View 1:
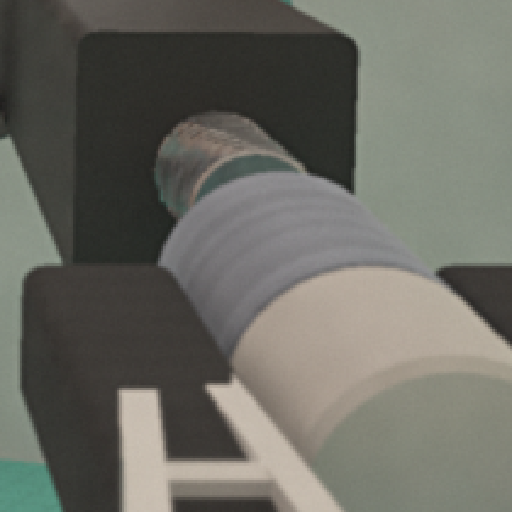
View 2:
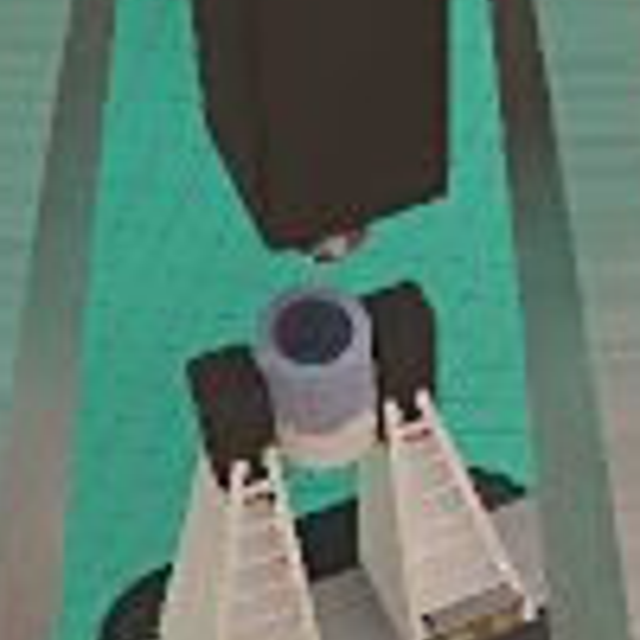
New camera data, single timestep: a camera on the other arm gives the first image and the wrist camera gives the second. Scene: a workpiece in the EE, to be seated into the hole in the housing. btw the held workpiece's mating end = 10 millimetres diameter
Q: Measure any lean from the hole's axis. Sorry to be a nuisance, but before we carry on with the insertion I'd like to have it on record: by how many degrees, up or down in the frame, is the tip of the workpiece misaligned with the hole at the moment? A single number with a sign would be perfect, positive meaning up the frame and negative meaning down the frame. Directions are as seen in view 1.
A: +4.6°
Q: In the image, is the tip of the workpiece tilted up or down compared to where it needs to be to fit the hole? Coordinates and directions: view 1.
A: up
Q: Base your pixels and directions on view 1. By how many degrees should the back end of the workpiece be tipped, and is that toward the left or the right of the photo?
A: 2.8°, toward the left.
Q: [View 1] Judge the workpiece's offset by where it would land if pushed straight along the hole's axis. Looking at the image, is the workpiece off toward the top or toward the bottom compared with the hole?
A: It's off toward the bottom of the image.
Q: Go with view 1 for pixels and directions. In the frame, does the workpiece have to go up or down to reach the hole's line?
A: It has to go up in the frame.
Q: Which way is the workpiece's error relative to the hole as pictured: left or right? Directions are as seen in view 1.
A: Right
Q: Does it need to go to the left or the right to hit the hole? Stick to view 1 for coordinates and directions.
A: left
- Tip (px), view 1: [255, 215]
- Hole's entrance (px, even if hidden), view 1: [274, 286]
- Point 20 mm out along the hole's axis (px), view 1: [199, 188]
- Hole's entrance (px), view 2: [312, 331]
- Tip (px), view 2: [328, 234]
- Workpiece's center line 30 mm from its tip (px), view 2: [320, 74]
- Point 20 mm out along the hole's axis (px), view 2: [303, 255]
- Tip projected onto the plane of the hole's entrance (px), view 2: [335, 309]
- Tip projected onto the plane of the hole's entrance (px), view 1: [337, 314]
